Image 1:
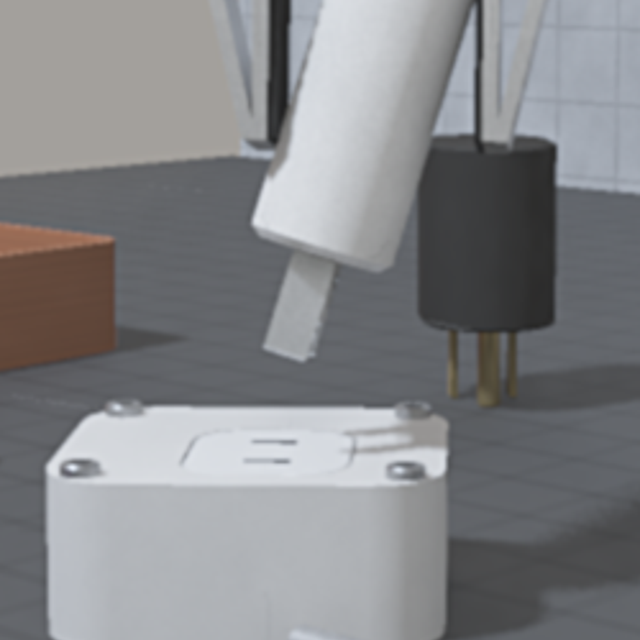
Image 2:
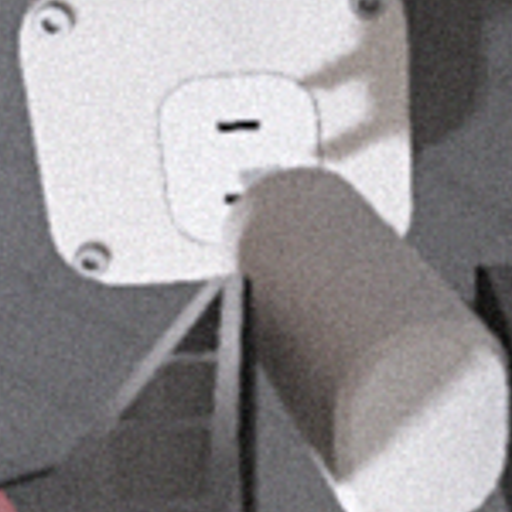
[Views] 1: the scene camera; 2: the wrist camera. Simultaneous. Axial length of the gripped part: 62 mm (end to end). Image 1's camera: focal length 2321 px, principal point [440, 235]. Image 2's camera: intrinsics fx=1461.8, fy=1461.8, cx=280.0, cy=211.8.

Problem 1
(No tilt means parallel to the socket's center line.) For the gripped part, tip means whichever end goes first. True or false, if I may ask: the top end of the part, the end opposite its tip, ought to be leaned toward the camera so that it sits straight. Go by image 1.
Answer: True
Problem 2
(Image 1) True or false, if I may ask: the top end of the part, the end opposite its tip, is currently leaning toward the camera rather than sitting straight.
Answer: False
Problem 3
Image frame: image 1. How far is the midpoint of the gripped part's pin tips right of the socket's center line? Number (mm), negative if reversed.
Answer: +3
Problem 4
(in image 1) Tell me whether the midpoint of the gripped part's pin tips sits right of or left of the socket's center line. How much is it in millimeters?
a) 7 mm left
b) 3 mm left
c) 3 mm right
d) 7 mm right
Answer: c
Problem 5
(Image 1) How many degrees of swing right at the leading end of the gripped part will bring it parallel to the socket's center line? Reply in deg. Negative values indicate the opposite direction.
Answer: +18
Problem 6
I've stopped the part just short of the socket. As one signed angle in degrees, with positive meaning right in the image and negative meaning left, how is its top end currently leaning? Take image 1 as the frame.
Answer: 18°
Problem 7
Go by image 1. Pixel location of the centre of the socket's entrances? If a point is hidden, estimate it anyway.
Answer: [270, 451]
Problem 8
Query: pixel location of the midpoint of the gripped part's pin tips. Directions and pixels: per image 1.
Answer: [289, 352]
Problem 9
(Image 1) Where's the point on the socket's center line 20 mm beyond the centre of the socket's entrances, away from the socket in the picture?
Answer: [269, 315]
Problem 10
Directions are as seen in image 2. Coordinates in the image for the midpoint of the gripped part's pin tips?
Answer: [260, 211]
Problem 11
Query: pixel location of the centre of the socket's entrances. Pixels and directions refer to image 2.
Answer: [241, 162]
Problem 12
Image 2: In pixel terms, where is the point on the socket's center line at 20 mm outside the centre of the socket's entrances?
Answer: [241, 233]
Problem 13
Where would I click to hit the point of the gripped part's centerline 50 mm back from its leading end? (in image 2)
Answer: [388, 381]
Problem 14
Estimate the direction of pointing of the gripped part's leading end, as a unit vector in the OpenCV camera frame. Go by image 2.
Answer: [-0.30, -0.39, 0.87]
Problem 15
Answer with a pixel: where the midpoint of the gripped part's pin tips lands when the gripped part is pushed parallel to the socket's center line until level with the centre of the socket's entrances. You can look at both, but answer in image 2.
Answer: [259, 160]
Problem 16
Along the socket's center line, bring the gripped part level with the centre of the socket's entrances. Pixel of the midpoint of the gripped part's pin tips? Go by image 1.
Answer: [289, 451]
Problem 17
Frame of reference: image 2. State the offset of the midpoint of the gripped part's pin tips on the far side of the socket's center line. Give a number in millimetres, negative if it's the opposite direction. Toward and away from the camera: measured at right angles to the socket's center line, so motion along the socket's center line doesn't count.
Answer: 0
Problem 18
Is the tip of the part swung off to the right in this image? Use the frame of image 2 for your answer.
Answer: No.
